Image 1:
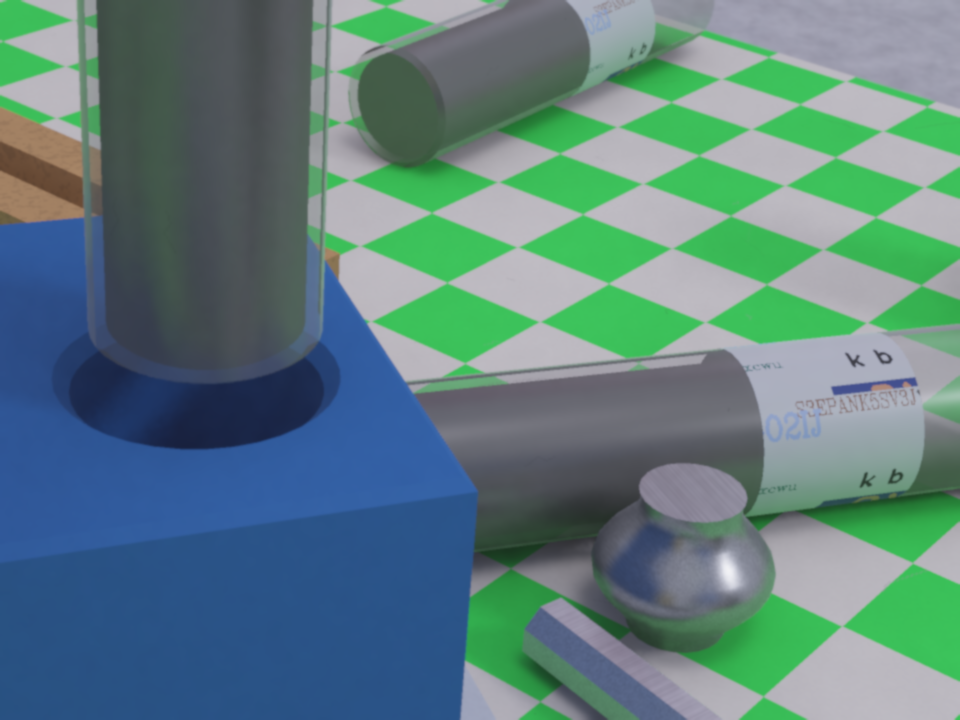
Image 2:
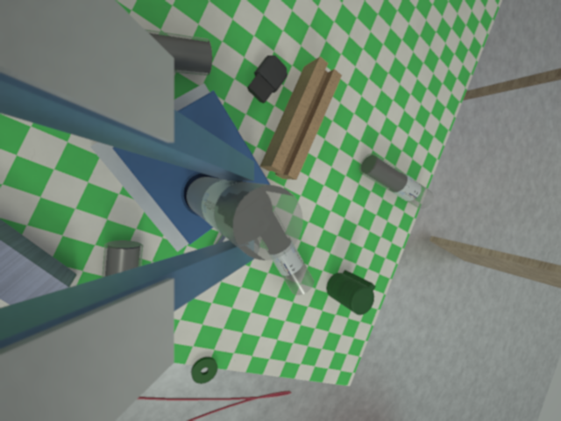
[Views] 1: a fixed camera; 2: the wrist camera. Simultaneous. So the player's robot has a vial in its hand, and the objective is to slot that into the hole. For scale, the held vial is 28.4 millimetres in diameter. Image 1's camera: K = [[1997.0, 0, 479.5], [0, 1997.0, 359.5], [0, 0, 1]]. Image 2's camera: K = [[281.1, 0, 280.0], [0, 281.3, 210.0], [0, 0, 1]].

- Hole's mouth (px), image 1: [197, 374]
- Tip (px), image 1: [206, 331]
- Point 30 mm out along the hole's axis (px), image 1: [196, 151]
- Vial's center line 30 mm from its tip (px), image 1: [205, 103]
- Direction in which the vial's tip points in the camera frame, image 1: [-0.07, 0.87, 0.49]
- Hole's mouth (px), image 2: [205, 193]
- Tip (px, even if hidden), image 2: [206, 196]
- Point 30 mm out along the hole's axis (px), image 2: [214, 197]
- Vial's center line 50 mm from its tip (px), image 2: [223, 203]
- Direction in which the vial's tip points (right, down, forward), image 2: [-0.44, -0.13, 0.89]
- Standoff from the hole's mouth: 0.66 cm
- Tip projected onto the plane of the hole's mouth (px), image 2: [204, 195]
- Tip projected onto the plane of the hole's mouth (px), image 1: [206, 378]
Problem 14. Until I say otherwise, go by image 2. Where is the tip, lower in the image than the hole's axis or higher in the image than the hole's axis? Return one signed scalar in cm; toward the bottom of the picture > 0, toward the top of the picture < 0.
0.14
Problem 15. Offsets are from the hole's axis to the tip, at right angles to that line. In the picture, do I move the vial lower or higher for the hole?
Move it higher in the picture.
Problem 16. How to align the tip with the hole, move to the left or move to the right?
Right
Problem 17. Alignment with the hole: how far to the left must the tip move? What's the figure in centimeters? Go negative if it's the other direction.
-0.06
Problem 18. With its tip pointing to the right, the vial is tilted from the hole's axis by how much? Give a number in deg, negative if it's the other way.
0.3
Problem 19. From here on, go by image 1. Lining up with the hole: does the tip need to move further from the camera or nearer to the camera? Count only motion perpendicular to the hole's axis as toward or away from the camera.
Further
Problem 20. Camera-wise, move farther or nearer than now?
Farther
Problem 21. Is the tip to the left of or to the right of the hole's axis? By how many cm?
Right, 0.11 cm
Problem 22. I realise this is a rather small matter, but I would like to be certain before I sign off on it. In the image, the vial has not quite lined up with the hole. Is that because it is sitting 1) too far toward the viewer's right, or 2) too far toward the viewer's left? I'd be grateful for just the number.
1
